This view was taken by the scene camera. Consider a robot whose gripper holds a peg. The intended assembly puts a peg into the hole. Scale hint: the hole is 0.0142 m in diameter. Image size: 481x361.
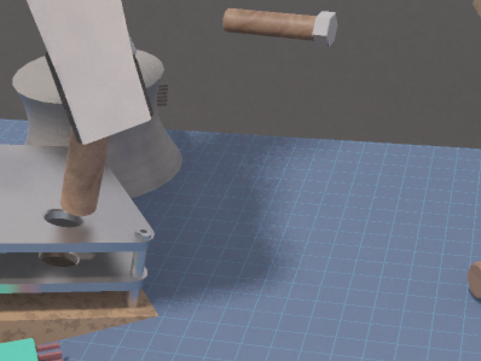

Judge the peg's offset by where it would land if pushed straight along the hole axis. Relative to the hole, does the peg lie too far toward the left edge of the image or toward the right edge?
It lies too far toward the right edge.
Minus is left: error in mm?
4.7 mm
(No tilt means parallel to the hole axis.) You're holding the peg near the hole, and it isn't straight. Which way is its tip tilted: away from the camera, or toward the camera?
away
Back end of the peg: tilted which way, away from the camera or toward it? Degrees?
Toward the camera, 15°
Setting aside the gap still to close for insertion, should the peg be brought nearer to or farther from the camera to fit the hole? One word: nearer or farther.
nearer
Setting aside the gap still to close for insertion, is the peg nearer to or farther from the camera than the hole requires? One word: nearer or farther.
farther
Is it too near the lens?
No
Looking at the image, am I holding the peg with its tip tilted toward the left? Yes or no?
Yes
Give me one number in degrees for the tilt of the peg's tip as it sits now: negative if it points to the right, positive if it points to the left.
+2°
